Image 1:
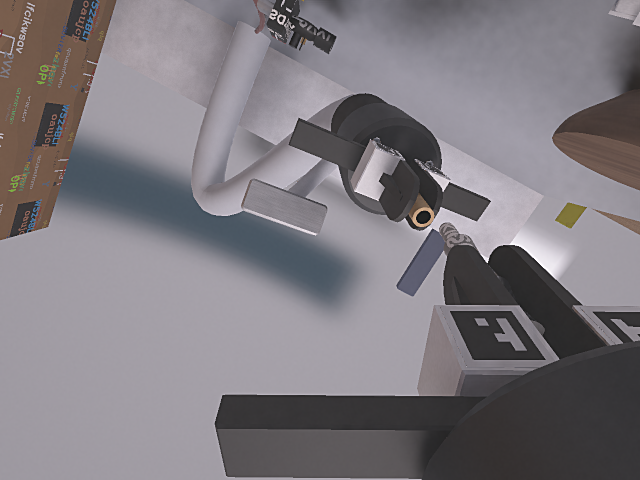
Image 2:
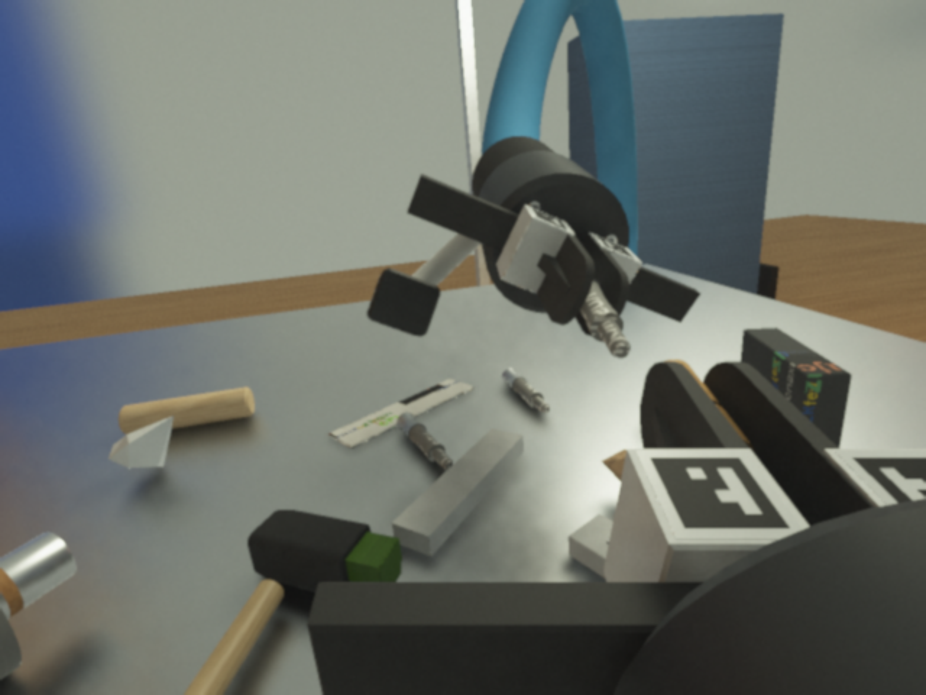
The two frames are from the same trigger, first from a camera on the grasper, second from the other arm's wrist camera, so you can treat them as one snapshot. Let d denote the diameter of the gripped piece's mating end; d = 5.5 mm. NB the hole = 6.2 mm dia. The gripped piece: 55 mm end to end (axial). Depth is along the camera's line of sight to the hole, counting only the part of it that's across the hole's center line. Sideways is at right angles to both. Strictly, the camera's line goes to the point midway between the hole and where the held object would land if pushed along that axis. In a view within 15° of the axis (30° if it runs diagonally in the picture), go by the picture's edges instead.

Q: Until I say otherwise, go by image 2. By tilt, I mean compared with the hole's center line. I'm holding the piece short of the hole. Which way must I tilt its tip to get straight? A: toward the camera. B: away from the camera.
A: A
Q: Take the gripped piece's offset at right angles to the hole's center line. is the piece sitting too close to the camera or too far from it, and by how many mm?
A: too far from the camera, 3.8 mm
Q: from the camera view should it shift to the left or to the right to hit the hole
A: to the right
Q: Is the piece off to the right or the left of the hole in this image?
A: The left
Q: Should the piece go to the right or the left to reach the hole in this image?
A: The right
